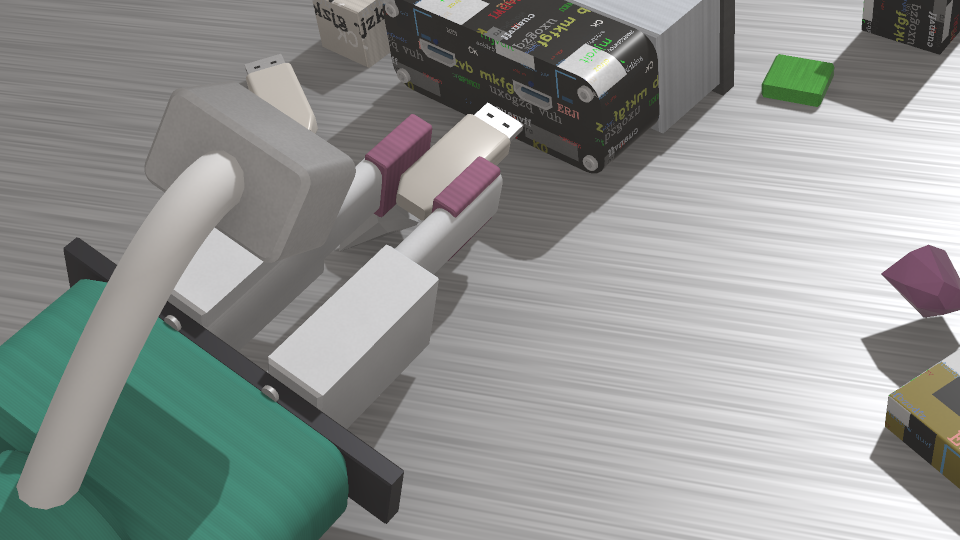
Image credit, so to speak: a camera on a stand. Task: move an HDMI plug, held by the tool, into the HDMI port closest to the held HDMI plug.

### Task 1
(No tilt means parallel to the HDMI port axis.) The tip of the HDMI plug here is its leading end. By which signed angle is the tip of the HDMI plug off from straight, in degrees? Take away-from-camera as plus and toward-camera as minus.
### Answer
+3.9°
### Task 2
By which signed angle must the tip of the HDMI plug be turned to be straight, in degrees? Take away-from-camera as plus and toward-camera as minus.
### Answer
-3.9°
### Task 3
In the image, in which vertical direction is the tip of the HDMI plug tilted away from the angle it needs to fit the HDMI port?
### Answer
Up
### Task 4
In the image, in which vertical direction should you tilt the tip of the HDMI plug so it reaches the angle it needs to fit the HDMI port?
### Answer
Down
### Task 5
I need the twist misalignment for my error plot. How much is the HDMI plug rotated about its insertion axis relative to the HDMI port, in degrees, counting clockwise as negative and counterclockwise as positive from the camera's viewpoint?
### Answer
-14.9°
